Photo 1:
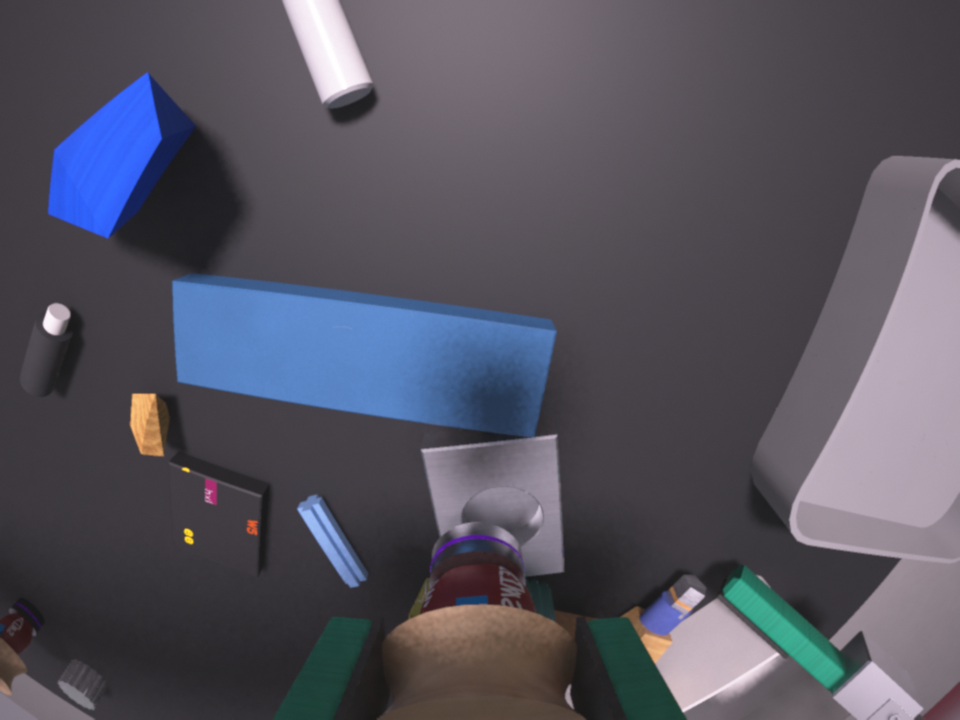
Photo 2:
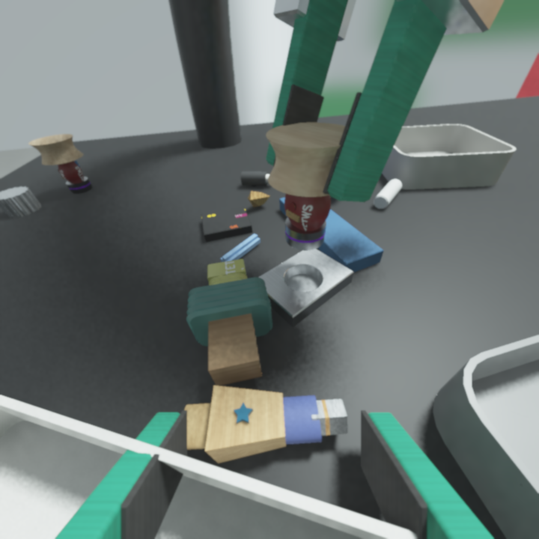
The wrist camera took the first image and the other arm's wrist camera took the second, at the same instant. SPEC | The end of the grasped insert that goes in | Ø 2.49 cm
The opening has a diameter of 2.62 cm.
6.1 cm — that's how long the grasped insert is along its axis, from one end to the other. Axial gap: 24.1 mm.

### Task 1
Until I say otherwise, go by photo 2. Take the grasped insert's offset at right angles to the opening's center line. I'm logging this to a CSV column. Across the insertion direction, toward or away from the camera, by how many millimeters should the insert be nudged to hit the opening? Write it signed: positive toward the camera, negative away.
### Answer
10.3
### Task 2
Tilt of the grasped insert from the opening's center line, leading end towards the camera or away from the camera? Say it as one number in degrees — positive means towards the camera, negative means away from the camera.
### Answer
0.3
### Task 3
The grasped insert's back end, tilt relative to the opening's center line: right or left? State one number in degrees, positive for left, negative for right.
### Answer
-1.7
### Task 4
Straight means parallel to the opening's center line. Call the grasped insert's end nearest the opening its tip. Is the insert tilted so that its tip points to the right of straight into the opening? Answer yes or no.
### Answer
no
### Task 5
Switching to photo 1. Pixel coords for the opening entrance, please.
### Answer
(502, 520)
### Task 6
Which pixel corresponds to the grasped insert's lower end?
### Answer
(477, 555)
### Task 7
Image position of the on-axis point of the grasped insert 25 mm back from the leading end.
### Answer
(477, 621)
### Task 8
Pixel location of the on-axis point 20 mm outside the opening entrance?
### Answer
(504, 561)
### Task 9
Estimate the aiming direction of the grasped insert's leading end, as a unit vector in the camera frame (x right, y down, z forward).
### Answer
[-0.01, -0.32, 0.95]
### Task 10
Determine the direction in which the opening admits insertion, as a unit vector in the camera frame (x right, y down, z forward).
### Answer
[0.00, -0.34, 0.94]
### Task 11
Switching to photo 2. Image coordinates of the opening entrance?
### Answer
(303, 277)
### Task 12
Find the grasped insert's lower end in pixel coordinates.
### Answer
(304, 239)
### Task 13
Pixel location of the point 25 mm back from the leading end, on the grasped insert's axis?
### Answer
(307, 203)
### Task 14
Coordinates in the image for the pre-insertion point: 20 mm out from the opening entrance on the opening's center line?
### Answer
(304, 254)
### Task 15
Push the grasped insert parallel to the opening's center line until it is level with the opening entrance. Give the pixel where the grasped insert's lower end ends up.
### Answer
(303, 266)
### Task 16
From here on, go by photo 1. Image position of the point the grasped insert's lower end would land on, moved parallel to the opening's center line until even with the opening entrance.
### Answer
(477, 504)
